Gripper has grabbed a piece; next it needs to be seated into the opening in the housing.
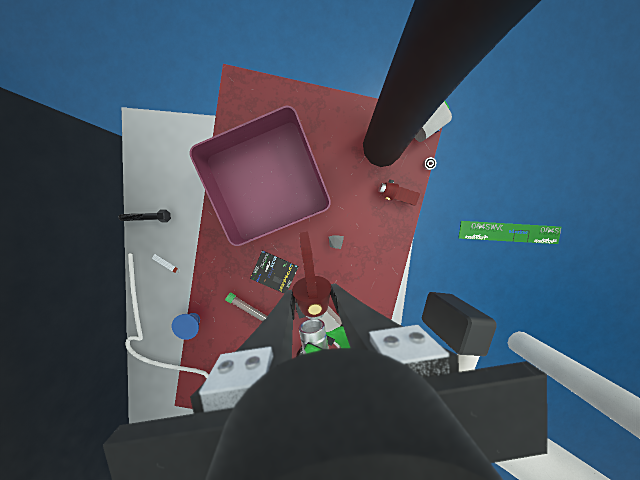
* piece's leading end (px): (315, 312)
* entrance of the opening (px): (311, 325)
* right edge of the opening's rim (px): (321, 323)
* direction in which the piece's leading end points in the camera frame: [0.11, 0.87, 0.48]
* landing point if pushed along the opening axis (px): (317, 325)
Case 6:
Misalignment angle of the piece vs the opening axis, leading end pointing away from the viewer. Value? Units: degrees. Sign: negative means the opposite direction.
18
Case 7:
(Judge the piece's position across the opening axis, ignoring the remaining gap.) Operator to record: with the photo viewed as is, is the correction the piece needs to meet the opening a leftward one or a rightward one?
Leftward
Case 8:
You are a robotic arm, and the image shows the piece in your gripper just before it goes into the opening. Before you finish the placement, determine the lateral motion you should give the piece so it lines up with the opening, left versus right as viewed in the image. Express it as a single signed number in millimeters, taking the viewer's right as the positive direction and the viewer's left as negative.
-4.5 mm
